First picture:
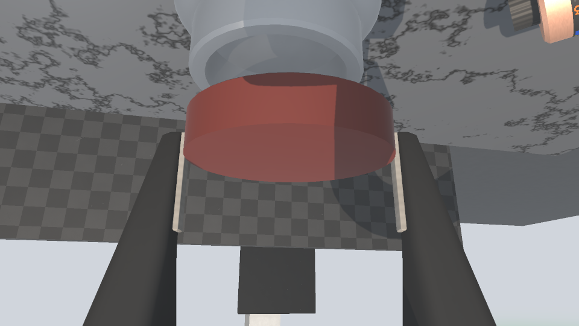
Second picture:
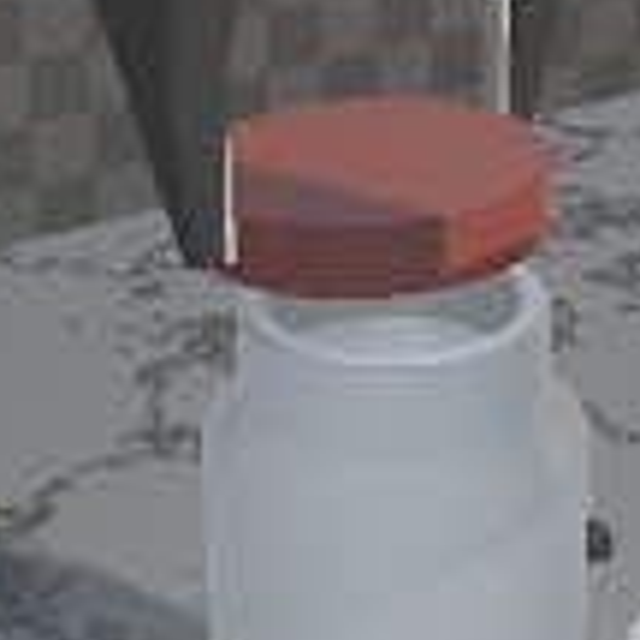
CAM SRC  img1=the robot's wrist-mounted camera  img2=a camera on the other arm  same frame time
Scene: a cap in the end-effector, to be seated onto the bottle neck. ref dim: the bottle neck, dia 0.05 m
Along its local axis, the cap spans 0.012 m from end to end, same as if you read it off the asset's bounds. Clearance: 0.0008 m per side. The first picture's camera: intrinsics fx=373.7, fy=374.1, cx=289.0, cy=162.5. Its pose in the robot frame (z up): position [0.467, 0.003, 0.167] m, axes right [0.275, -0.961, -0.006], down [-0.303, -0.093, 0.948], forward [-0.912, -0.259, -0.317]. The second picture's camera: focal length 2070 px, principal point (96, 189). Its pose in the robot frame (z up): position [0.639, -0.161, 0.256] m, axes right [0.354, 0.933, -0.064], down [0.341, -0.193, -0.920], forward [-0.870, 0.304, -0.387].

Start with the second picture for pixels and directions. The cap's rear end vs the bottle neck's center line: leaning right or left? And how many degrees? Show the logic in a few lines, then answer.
Leading end at (366, 226)
10 mm back along its center line: (363, 166)
If it were straight, that would be at (366, 167)
The difference has a component of 2.6 px left
At about 6.51 px/mm, that's 2.6 / 6.51 = 0.4 mm
Its rear end leans asin(0.4 / 10) = 2° that way, so its leading end points right
Answer: 2° left

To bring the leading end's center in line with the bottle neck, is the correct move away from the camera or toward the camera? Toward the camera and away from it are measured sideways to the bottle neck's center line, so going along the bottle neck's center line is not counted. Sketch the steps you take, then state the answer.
The second picture: leading end at (366, 226), bottle neck at (391, 295)
The first picture: leading end at (289, 121), bottle neck at (276, 79)
Let g be the gap along the axis, d the offset away from the second picture's camera, and s the offset to the right in the second picture
s ≈ -3.8 mm
In the second picture it looks 10.6 mm out along the axis: 0.9 g + 0.44 d = 10.6
In the first picture it looks 3.9 mm across the axis (right is positive): -0.66 d - 0.75 s = 3.9
Solving: g = 12.6 mm, d = -1.6 mm
Answer: Away

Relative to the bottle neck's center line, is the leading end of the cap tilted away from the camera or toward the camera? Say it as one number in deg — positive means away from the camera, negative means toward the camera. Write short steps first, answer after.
If it were straight, the cap would be seen about 66° from end-on
It's seen about 68° from end-on
Its rear end leans 68 - 66 = 2° away from the camera, so its leading end points toward the camera
Answer: -2

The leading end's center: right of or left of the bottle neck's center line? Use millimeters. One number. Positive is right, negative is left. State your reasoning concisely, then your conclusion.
Leading end at (366, 226), bottle neck at (391, 295)
Gap along the axis ≈ 12.6 mm
Pushed straight on, it lands at (367, 299)
Its miss has a component of 24.0 px left
Scale that way ≈ 6.34 px/mm
Offset = 24.0 / 6.34 = 3.8 mm
Answer: -3.8
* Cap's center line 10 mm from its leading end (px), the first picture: (289, 154)
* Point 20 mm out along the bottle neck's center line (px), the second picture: (390, 178)
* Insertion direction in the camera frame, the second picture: [0.06, 0.92, 0.39]
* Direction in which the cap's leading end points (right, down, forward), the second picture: [0.10, 0.93, 0.34]
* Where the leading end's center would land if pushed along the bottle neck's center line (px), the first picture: (289, 82)
